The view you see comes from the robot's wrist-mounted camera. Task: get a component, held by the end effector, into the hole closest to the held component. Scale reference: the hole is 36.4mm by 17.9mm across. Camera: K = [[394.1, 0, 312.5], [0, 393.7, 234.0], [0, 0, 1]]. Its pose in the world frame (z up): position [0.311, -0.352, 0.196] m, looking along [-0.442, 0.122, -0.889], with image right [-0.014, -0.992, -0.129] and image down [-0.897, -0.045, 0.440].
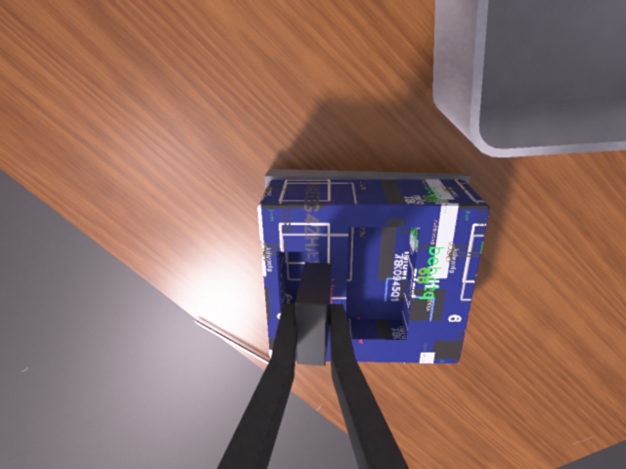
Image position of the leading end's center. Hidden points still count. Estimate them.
(317, 290)

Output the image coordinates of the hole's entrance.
(299, 286)

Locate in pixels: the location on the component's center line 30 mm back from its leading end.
(311, 335)

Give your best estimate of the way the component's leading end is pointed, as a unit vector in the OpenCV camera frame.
[0.10, -0.44, 0.89]

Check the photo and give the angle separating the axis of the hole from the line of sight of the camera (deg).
34.1°

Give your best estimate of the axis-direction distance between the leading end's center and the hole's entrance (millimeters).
6.8 mm

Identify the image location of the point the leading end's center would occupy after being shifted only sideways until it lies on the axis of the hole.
(298, 295)

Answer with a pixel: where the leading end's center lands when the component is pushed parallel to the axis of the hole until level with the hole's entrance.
(318, 282)

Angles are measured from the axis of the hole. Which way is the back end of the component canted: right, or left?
It's canted left.

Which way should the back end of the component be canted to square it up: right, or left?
It should be canted right.

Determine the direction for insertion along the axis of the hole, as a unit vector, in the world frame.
[0.00, 0.09, -1.00]

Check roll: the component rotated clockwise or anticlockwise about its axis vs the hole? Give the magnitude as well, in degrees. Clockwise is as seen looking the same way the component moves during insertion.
clockwise, 0.8°

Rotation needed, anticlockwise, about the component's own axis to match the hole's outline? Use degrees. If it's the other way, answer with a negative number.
0.8

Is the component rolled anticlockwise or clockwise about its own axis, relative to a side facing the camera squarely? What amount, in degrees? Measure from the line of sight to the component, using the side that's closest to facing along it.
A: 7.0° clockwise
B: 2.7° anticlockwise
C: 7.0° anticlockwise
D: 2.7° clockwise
C

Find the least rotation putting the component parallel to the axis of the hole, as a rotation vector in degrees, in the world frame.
[3, 0, 0]

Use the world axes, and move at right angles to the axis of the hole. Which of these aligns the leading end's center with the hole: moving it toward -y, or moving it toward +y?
+y

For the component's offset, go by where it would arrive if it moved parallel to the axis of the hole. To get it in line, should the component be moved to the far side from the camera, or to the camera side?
To the far side from the camera, 3.3 mm.

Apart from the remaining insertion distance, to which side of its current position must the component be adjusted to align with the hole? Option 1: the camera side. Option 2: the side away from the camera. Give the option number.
2

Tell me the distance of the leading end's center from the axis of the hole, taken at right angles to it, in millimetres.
9.2 mm
